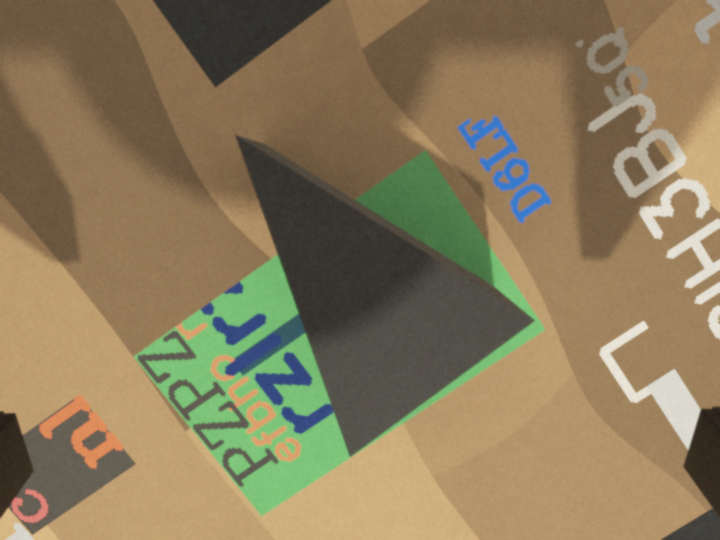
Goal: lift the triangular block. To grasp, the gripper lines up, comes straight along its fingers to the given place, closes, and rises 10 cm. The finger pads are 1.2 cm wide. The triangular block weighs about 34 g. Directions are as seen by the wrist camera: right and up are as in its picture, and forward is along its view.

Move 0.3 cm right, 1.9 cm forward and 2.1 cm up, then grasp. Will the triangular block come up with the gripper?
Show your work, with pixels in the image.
Open fingertips: (98, 306) and (651, 303)
Their height above the table: 1.9 cm
Way in: clear.
The fingers overlap it by 1.4 cm from their tips.
Width at the pads: 4.2 cm
Once gripped, the pads press on it about 10° from head-on.
Weight: about 34 g
Center of mass: (373, 291)
The pads can hold that.
Answer: Yes.

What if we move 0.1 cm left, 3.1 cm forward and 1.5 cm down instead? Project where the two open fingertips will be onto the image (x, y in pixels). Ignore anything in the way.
(105, 468) and (603, 465)

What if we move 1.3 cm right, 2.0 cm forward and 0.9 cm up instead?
(149, 367) and (697, 363)

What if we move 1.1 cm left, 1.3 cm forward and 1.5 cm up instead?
(10, 337) and (593, 334)
